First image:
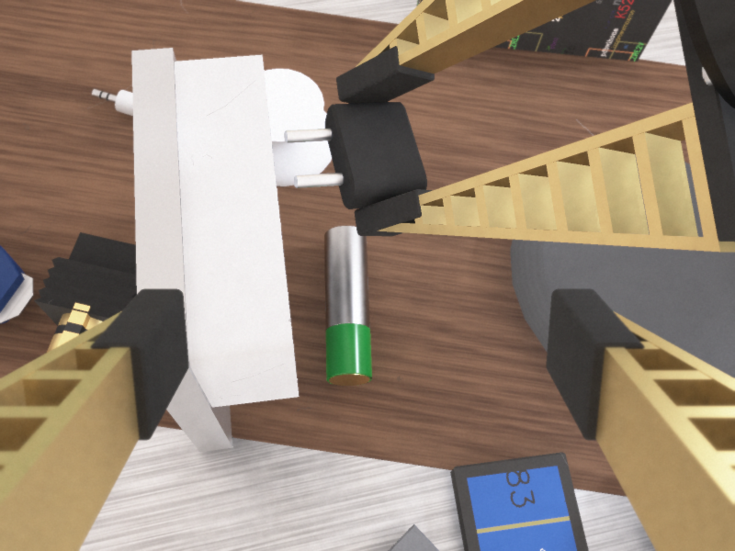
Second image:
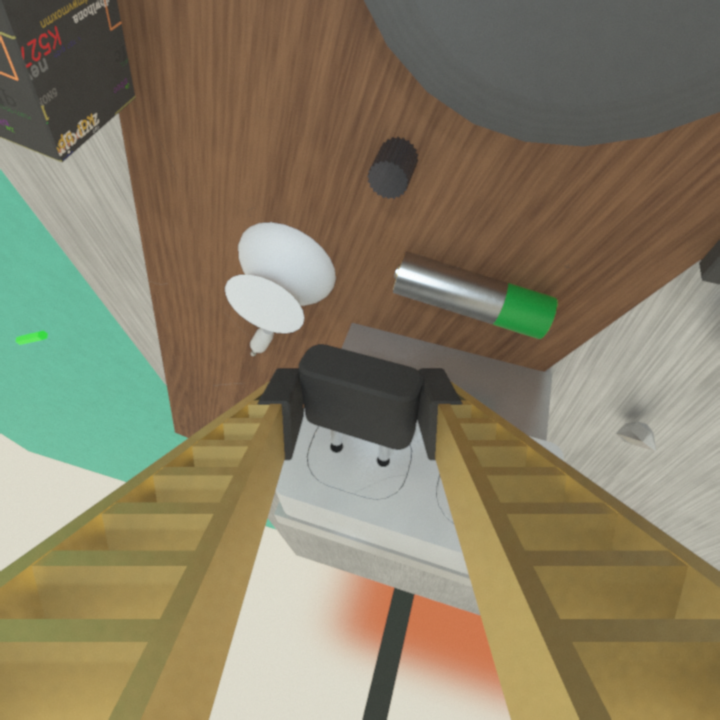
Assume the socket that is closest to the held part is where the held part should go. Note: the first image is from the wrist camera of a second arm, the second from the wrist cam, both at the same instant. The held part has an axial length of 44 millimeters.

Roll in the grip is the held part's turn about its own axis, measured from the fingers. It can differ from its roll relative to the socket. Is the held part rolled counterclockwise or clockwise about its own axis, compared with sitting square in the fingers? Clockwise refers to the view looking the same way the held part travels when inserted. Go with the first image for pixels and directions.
Clockwise
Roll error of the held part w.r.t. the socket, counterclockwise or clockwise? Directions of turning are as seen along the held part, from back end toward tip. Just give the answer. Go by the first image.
Clockwise
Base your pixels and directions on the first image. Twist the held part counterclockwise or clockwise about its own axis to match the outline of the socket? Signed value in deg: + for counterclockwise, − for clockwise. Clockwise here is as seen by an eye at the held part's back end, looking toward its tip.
3.4
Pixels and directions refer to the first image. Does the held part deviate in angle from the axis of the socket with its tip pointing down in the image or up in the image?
Up
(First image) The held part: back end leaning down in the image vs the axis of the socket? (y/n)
Yes
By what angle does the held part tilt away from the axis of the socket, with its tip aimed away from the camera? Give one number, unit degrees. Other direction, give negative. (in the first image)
-10.7
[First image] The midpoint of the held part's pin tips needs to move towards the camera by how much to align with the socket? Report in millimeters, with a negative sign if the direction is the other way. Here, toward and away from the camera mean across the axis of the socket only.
-0.3
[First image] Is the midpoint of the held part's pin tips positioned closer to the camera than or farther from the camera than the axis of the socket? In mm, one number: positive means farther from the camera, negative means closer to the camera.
-0.3
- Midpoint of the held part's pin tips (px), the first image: (289, 158)
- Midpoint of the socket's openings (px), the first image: (273, 160)
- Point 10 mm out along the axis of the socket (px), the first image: (303, 158)
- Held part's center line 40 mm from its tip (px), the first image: (400, 152)
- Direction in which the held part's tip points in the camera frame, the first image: [-0.95, 0.10, -0.29]
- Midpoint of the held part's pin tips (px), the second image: (359, 448)
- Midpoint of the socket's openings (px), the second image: (359, 453)
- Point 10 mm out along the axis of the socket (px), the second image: (360, 443)
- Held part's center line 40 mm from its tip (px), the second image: (359, 377)
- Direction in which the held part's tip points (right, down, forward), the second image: [0.00, 0.70, 0.71]
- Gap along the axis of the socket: 5.5 mm
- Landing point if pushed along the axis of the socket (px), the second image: (359, 454)
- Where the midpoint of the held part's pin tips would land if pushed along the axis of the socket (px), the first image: (273, 160)
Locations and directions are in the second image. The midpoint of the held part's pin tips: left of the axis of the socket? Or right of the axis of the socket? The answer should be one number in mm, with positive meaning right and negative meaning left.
0.0
